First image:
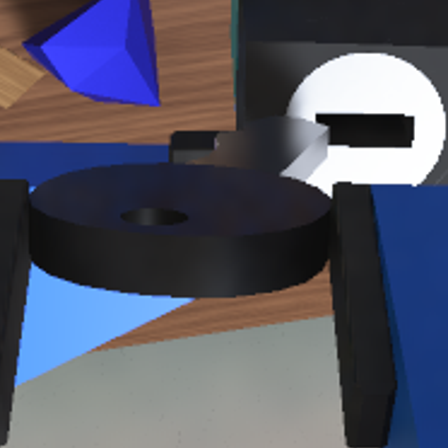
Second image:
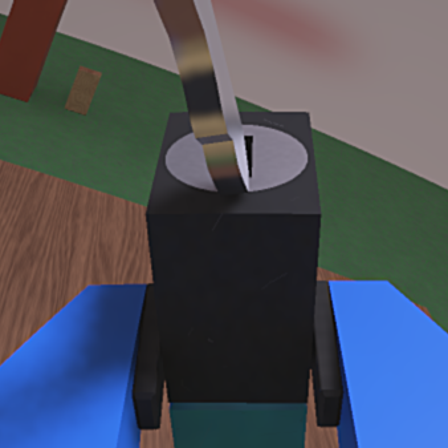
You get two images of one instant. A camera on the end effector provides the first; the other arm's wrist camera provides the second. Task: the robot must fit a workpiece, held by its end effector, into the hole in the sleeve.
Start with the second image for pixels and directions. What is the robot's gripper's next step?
Swing the workpiece's tail end 10° right and 15° away from the camera, pivoting on its tip. Shift the workpiece 7 mm away from the camera. Then guide it straight in.
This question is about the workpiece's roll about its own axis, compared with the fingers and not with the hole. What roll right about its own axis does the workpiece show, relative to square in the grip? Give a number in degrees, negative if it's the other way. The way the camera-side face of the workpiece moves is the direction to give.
-1
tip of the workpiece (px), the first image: (287, 131)
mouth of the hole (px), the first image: (364, 130)
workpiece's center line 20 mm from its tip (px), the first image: (230, 180)
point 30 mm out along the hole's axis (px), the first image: (413, 288)
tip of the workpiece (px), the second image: (234, 184)
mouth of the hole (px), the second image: (236, 156)
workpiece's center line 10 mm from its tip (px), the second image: (211, 102)
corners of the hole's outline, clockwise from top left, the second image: (222, 136), (253, 136), (251, 177), (218, 177)
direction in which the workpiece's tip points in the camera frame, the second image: [0.15, 0.46, 0.87]
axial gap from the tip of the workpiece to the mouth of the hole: 1 mm
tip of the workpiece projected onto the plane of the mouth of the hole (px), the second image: (234, 191)
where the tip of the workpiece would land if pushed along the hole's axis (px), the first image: (287, 128)
